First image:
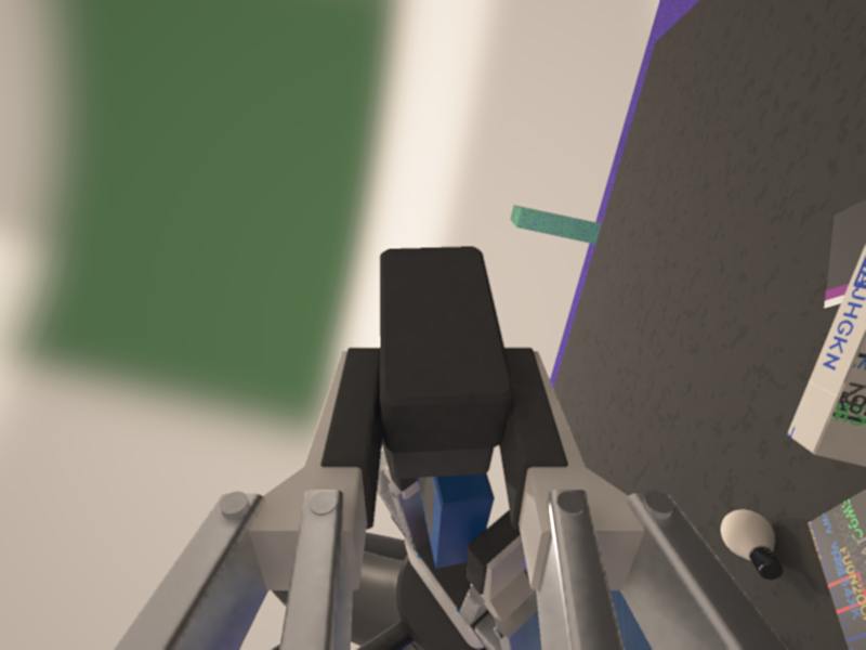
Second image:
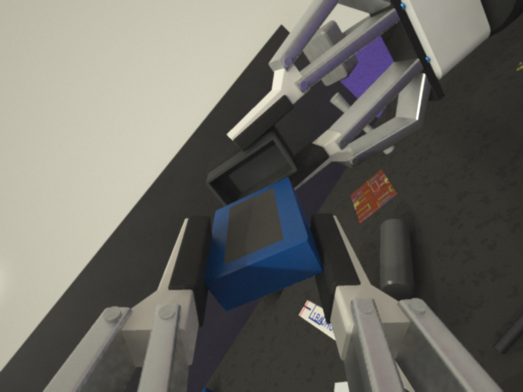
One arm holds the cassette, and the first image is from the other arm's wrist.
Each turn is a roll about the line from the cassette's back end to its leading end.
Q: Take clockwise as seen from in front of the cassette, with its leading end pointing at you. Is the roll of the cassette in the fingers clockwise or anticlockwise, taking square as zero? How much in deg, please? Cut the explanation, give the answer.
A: clockwise, 26°
